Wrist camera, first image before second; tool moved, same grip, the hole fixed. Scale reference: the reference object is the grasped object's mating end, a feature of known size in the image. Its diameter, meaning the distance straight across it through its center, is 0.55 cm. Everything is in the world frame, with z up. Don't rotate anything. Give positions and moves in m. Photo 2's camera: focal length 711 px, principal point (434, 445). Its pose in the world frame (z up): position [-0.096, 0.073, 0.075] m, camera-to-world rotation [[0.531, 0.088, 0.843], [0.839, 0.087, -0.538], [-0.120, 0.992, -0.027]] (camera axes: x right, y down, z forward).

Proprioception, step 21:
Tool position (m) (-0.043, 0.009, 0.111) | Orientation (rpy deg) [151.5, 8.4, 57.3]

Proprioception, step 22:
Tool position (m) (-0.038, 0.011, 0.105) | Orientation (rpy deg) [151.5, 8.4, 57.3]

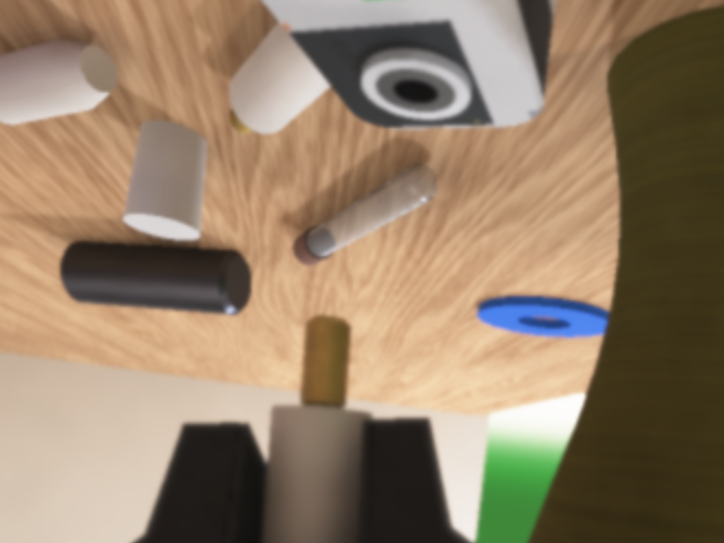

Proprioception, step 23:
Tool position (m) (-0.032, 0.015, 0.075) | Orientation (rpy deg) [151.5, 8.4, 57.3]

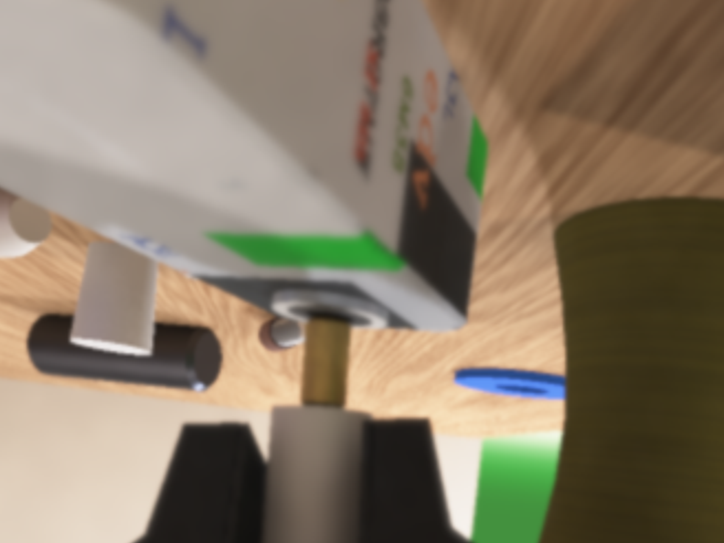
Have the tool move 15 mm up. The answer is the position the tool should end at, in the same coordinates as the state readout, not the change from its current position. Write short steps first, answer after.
Now at (-0.032, 0.015, 0.075)
Move by (0.000, 0.000, 0.015)
x: -0.032 + 0.000 = -0.032
y: 0.015 + 0.000 = 0.015
z: 0.075 + 0.015 = 0.090
Answer: (-0.032, 0.015, 0.090)
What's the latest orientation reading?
[151.5, 8.4, 57.3]
